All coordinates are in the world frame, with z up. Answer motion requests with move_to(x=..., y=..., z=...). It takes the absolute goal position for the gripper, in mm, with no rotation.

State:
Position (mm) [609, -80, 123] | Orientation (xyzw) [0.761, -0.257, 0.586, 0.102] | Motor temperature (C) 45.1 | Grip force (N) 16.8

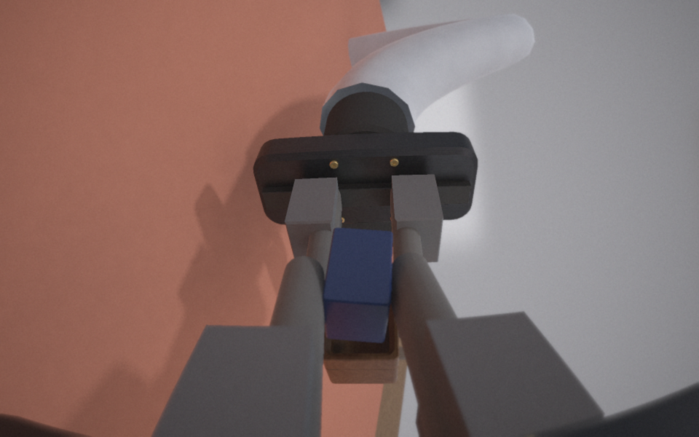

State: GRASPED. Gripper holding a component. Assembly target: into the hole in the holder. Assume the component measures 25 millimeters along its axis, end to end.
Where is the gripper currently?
[609, -80, 123]
